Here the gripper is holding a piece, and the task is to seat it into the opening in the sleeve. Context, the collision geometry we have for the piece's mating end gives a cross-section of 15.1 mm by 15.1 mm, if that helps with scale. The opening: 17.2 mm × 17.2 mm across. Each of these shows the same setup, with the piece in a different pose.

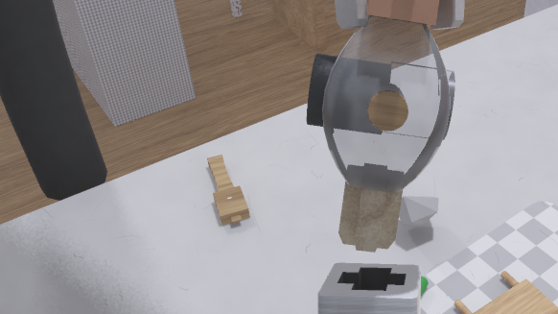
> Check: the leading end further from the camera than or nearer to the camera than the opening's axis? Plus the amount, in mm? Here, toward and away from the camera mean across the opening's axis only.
further, 0.7 mm

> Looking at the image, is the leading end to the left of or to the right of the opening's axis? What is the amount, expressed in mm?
left, 2.0 mm

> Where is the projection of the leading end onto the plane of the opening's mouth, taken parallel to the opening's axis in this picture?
x=365, y=277

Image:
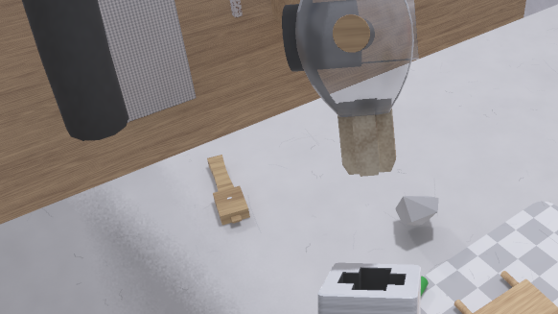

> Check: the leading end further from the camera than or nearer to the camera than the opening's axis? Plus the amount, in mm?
further, 14.6 mm

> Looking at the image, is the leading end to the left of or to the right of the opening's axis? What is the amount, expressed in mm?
left, 0.8 mm

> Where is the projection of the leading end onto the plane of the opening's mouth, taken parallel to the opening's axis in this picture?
x=370, y=261

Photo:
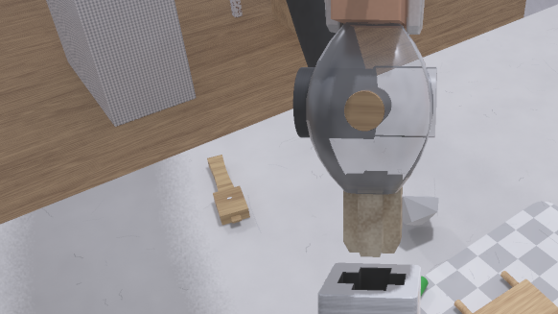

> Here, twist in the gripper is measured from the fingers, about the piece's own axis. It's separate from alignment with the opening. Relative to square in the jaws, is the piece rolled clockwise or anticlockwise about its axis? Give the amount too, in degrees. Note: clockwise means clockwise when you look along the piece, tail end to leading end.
0°

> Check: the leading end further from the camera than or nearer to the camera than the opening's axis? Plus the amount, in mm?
0.0 mm

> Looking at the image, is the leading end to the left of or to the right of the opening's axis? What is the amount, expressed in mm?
0.0 mm

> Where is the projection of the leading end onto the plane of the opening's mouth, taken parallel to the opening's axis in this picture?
x=372, y=278

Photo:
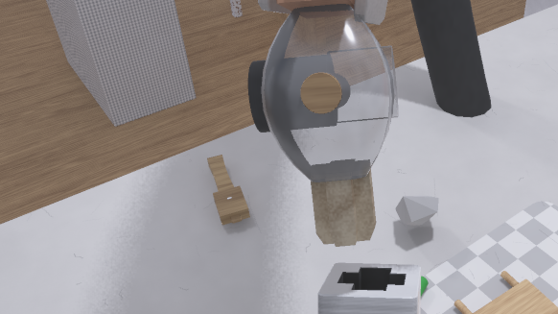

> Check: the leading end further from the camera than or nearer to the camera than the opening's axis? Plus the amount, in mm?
nearer, 2.9 mm

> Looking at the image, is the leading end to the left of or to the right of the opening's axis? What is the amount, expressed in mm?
left, 6.6 mm

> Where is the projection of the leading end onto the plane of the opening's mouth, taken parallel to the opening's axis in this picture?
x=347, y=282

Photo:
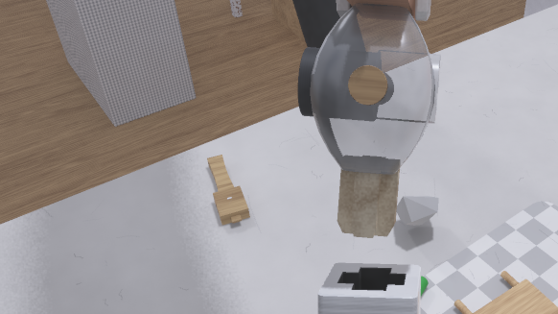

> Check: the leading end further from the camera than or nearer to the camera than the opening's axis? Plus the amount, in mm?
further, 1.2 mm

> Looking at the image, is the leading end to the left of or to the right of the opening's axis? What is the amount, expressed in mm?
left, 1.9 mm

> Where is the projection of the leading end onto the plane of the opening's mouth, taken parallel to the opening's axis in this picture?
x=365, y=276
